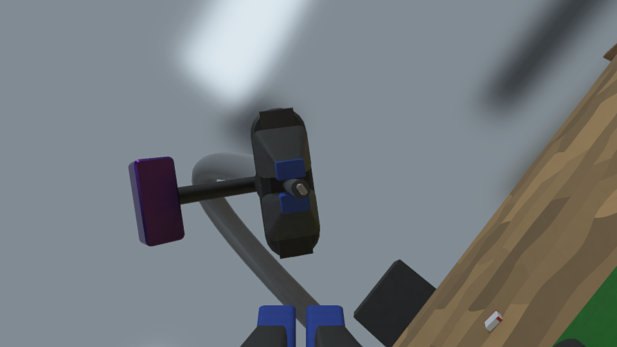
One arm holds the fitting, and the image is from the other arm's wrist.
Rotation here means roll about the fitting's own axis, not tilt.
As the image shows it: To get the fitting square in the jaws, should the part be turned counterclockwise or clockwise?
Clockwise
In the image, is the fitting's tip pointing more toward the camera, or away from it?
Toward
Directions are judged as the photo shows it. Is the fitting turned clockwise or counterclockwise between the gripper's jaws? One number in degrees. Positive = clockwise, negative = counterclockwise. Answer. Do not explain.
-26.0
